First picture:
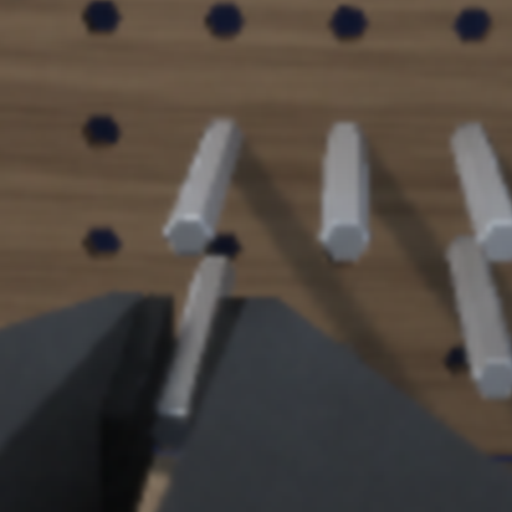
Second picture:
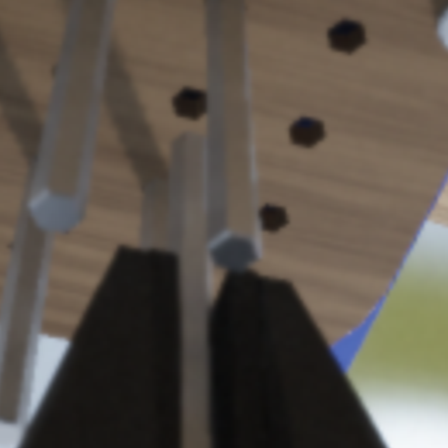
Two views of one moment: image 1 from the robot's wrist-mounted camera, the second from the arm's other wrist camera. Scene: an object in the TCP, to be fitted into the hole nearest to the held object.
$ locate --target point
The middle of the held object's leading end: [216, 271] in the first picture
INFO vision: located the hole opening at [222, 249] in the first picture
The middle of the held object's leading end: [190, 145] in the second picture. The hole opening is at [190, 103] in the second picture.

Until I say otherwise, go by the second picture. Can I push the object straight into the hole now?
Yes. It's lined up and straight, so push it straight in.
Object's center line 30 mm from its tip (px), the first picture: [183, 392]
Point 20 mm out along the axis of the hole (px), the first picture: [204, 317]
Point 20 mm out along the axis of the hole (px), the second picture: [189, 244]
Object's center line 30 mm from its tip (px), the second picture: [189, 407]
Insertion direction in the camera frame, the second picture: [-0.08, -0.57, 0.82]
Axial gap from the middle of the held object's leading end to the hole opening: 6.8 mm
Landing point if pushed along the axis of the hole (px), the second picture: [191, 103]
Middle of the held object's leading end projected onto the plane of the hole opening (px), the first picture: [222, 249]
